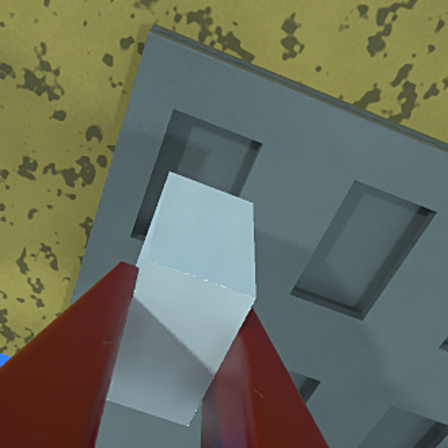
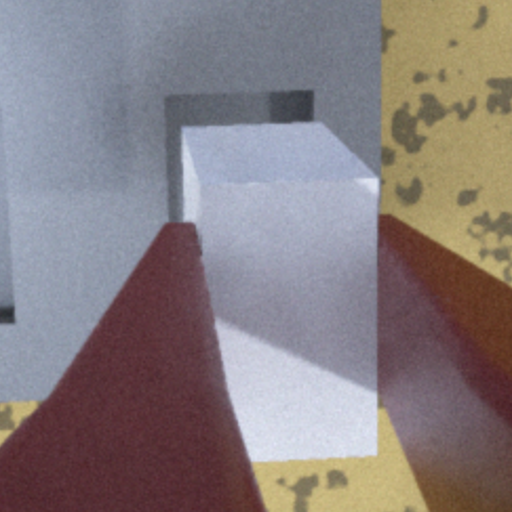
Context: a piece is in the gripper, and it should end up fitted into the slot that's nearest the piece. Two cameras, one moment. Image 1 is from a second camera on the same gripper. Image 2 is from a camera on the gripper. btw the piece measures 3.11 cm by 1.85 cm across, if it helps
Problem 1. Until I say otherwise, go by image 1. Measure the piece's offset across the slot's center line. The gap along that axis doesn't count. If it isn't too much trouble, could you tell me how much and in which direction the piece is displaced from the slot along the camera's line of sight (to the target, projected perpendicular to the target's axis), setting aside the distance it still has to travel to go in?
1.8 mm away from the camera
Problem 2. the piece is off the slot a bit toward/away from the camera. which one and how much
away, 1.8 mm
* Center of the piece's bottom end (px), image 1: (185, 250)
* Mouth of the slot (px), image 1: (192, 193)
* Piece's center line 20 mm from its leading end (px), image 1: (178, 297)
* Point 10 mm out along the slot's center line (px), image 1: (189, 209)
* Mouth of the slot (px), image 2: (241, 205)
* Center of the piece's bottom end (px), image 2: (253, 238)
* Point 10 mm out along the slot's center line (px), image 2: (247, 219)
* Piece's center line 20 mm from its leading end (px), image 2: (271, 278)
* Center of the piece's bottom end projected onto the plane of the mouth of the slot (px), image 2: (235, 195)
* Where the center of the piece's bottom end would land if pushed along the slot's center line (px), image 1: (193, 200)
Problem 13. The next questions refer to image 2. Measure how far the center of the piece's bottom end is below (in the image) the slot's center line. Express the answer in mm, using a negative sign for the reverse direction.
-1.7
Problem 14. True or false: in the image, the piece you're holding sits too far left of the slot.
True
